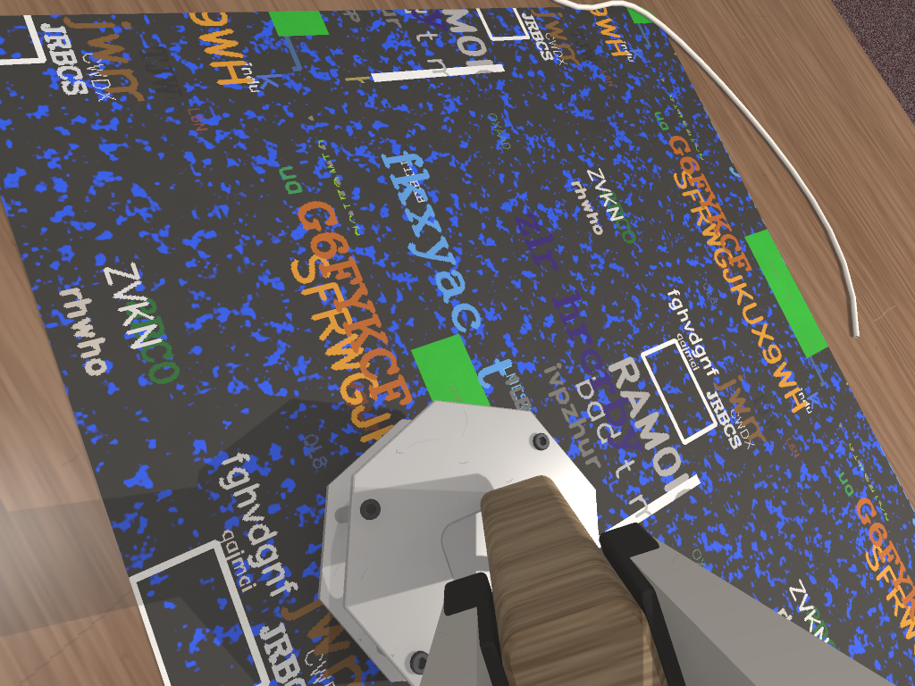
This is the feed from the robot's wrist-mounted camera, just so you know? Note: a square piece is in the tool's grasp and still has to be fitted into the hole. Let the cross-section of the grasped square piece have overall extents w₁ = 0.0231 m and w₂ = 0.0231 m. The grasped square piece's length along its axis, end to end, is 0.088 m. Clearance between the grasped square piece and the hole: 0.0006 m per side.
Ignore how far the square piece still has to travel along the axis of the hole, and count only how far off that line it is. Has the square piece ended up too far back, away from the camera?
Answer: Yes
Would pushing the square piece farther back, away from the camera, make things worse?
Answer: Yes
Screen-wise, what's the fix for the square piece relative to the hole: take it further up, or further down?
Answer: Take it further down on the screen.
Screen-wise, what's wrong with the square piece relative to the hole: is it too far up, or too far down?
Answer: It's too far up on the screen.
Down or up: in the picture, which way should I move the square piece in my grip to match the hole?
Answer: down
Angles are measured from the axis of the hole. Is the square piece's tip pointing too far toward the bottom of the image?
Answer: No
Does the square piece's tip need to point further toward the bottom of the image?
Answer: Yes
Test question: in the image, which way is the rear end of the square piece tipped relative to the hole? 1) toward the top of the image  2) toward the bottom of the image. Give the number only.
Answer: 2
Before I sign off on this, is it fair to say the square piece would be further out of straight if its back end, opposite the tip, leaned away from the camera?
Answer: No
